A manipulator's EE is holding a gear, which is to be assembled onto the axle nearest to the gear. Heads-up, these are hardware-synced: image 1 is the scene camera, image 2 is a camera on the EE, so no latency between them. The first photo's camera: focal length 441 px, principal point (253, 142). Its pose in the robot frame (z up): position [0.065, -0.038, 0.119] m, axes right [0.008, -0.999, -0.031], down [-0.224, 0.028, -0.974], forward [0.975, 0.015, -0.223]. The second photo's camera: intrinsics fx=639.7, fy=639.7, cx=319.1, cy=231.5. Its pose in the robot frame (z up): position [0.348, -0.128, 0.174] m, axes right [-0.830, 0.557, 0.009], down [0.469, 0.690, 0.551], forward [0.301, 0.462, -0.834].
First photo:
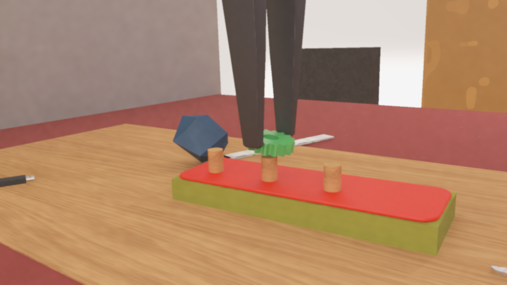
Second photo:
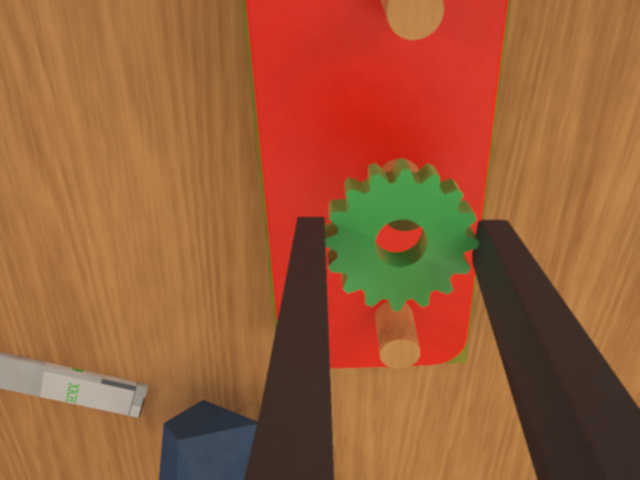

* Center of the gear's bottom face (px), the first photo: (269, 148)
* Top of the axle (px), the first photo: (269, 156)
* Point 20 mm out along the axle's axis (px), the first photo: (268, 129)
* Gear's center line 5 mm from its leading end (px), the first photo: (270, 141)
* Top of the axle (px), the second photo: (406, 211)
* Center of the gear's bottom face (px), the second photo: (397, 229)
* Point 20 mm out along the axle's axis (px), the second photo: (417, 258)
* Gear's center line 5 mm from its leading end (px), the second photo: (399, 237)
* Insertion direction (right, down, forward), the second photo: [-0.01, -0.55, 0.83]
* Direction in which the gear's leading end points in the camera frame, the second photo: [0.00, -0.39, 0.92]
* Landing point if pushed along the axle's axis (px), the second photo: (394, 217)
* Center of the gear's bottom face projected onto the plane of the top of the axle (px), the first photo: (269, 155)

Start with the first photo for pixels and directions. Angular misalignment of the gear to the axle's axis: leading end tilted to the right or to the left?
Left

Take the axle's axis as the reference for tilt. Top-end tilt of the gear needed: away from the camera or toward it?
The top end needs tilting 5° away from the camera.

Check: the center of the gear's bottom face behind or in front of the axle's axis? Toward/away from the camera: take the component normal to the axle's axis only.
Behind

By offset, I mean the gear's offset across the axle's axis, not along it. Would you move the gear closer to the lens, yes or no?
Yes

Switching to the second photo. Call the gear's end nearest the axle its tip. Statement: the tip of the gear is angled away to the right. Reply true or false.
false

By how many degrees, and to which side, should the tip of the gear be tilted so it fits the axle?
2° to the right

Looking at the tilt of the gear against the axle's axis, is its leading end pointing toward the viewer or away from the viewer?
Away

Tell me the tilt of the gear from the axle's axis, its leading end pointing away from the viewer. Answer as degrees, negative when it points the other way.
+10
